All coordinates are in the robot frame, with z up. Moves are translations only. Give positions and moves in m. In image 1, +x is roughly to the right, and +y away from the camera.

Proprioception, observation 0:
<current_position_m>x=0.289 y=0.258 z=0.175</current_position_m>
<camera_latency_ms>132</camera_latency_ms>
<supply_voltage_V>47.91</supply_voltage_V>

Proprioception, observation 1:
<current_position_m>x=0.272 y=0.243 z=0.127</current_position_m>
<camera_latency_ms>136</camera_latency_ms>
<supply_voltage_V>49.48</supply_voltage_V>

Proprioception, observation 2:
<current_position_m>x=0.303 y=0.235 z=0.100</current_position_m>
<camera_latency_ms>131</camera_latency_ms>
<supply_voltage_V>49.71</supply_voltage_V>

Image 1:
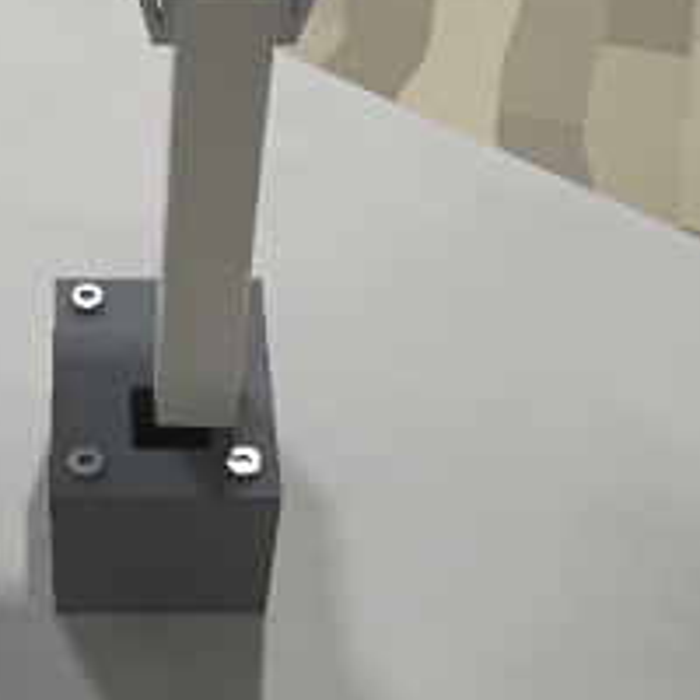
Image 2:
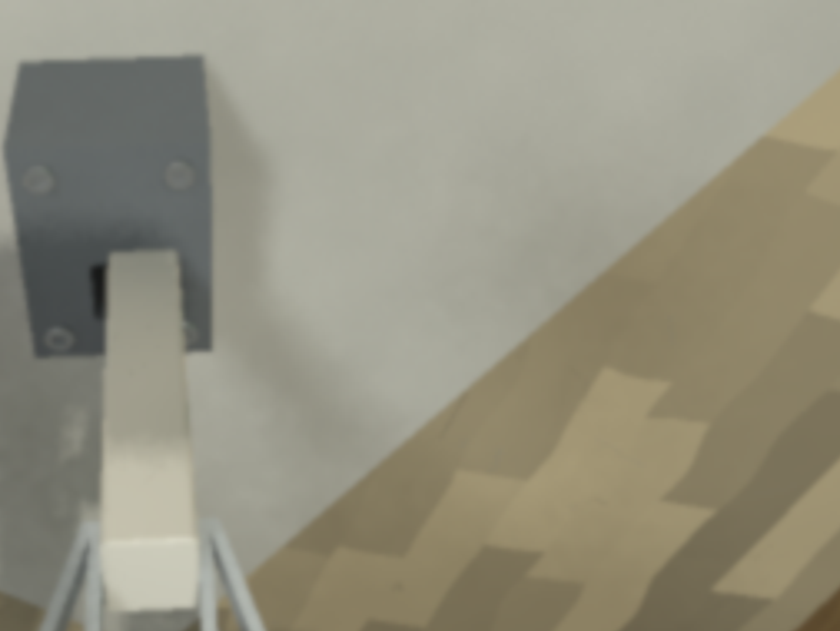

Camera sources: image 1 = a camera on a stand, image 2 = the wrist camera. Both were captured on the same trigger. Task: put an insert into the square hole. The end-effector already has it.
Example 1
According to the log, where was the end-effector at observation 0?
x=0.289 y=0.258 z=0.175

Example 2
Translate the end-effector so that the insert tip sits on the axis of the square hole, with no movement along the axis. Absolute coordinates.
x=0.299 y=0.232 z=0.100
